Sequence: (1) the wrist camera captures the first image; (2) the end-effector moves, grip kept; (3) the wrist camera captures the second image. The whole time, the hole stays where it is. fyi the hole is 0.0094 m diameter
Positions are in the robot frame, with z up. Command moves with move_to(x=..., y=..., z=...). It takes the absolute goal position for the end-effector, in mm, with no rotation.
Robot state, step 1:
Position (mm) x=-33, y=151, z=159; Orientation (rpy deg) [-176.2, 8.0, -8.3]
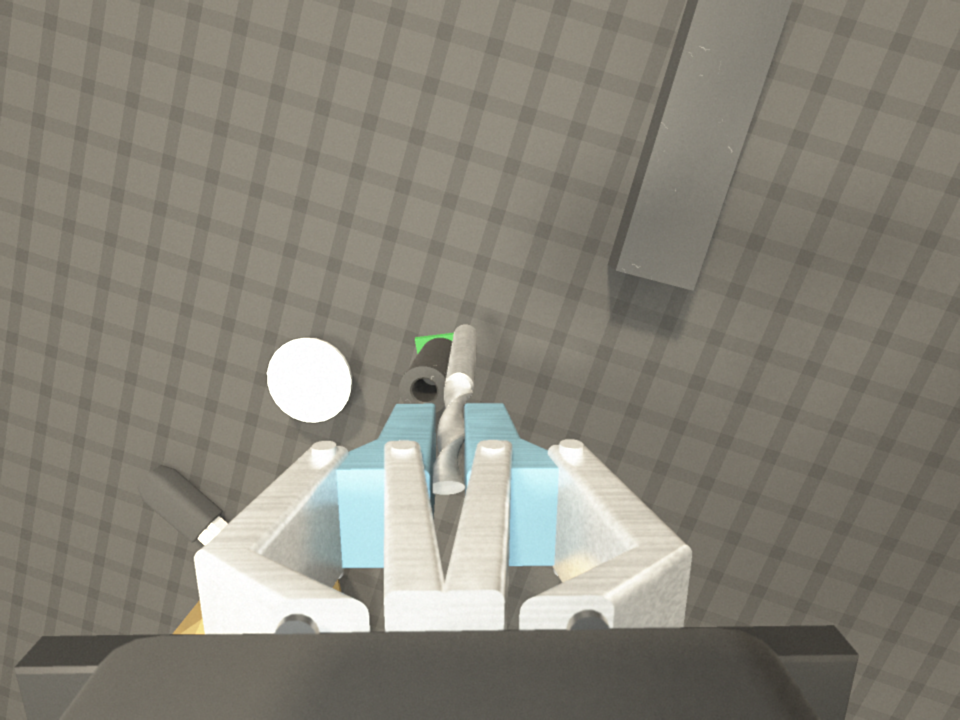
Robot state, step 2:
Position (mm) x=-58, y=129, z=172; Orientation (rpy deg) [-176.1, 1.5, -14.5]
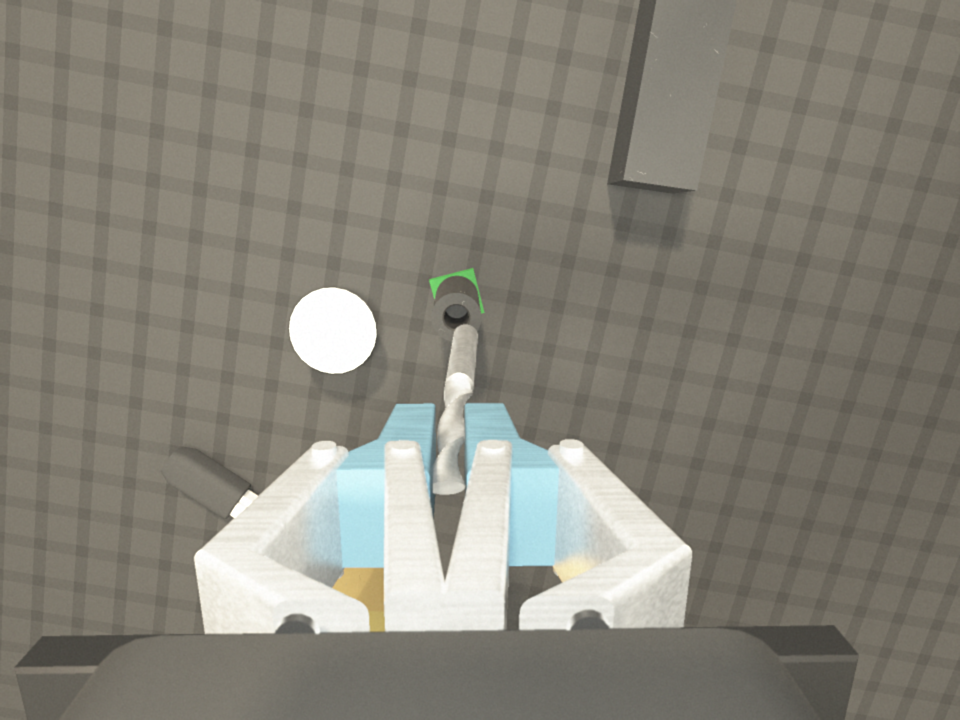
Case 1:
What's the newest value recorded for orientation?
[-176.1, 1.5, -14.5]
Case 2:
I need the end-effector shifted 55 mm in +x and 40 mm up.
move_to(x=-3, y=129, z=212)
